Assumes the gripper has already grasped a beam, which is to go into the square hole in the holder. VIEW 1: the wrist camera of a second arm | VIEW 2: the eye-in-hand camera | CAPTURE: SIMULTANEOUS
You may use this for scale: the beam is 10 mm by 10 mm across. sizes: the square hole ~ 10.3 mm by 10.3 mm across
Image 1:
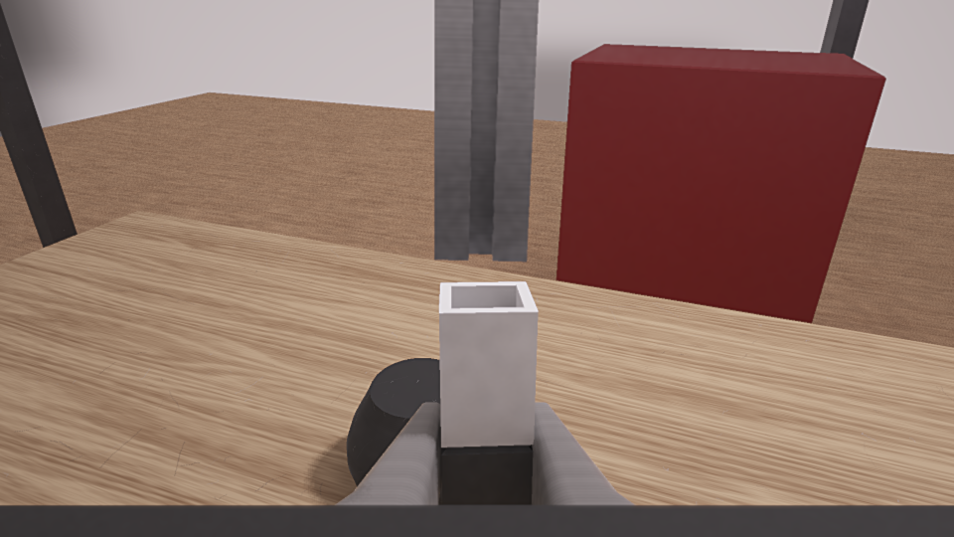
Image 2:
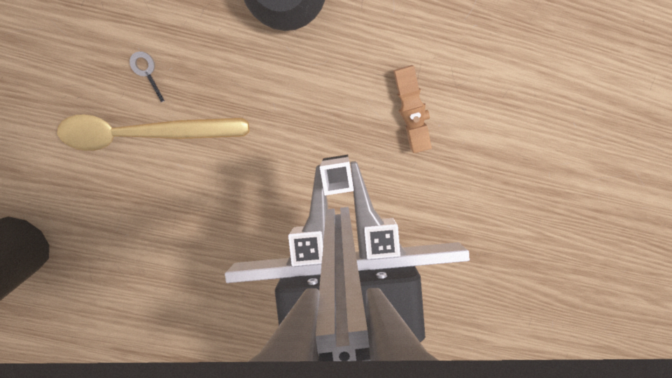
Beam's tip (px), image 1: (480, 249)
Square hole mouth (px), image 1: (485, 296)
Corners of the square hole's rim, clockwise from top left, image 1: (451, 285), (516, 285), (524, 307), (451, 308)
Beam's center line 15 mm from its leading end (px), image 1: (483, 116)
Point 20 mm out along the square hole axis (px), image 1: (486, 160)
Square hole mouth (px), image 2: (336, 178)
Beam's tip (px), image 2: (338, 219)
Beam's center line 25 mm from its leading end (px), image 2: (339, 235)
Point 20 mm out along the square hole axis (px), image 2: (336, 186)
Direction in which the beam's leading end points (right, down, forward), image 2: [-0.02, -0.18, 0.98]
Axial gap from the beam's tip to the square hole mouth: 11.3 mm
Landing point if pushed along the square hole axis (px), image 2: (338, 212)
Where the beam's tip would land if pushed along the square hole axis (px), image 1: (480, 339)
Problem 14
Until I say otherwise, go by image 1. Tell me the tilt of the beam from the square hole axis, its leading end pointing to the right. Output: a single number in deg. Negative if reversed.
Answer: -1
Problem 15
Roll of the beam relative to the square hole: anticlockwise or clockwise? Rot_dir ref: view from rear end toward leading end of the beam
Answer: Clockwise
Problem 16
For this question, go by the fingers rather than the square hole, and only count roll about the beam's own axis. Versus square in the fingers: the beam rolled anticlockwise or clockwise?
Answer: Anticlockwise
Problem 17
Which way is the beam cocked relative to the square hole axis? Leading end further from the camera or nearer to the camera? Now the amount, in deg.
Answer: 0°
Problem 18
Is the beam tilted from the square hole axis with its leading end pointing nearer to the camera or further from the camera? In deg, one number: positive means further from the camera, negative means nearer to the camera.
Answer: 0
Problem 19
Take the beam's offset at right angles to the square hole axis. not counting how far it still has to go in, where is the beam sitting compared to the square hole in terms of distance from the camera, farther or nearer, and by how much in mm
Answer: nearer, 16.2 mm
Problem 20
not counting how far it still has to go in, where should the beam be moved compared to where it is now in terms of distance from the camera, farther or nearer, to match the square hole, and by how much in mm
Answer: farther, 16.2 mm
